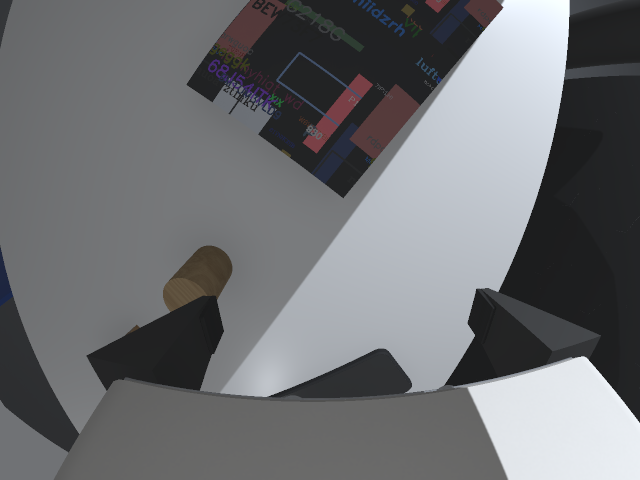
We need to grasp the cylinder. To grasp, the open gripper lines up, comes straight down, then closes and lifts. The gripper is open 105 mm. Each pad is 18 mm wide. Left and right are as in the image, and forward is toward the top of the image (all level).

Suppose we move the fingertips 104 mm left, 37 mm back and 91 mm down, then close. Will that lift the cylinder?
Yes.
